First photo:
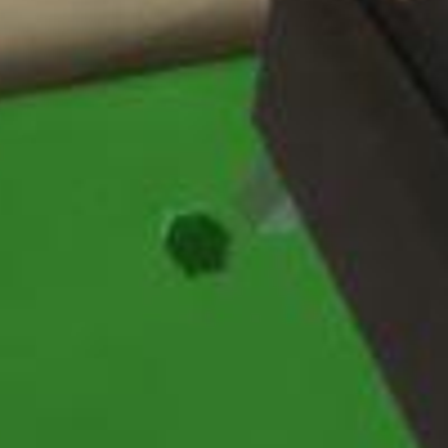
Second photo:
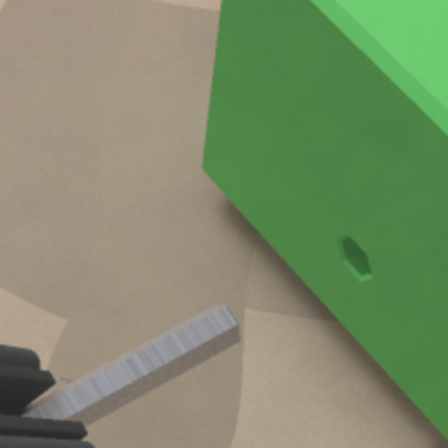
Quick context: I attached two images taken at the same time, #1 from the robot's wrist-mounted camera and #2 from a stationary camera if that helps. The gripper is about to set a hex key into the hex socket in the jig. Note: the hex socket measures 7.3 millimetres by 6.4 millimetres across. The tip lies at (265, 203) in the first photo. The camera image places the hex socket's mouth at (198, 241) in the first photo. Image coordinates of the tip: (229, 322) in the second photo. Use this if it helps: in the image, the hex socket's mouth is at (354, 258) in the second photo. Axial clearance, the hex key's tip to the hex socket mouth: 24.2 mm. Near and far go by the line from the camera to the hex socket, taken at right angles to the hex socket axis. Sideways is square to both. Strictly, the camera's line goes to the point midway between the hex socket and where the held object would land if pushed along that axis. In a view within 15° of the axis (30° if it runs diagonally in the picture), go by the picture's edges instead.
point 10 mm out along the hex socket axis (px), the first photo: (217, 209)
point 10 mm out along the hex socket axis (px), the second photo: (302, 290)
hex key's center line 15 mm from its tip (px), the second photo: (142, 369)
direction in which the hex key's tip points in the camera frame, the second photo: [0.83, -0.37, 0.41]
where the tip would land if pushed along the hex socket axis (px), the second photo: (357, 241)
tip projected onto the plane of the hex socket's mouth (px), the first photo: (212, 282)

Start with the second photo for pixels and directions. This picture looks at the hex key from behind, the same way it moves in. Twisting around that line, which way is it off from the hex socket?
Clockwise.

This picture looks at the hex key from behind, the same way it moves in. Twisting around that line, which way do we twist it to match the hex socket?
Counterclockwise.

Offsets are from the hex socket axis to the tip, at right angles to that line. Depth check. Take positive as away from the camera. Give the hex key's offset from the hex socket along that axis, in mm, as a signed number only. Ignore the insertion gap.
-4.0

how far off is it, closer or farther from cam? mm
closer, 4.0 mm

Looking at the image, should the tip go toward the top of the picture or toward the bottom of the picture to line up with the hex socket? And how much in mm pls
1.8 mm down

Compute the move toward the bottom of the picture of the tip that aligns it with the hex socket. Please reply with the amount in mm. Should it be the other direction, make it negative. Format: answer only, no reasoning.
1.8
